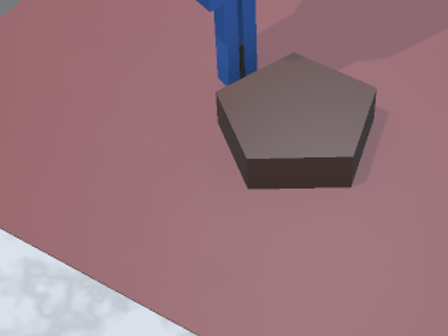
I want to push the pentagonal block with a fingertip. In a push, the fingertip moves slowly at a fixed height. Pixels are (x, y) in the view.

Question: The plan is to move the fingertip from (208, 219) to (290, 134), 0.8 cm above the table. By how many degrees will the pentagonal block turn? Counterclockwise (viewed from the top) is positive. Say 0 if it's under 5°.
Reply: 0
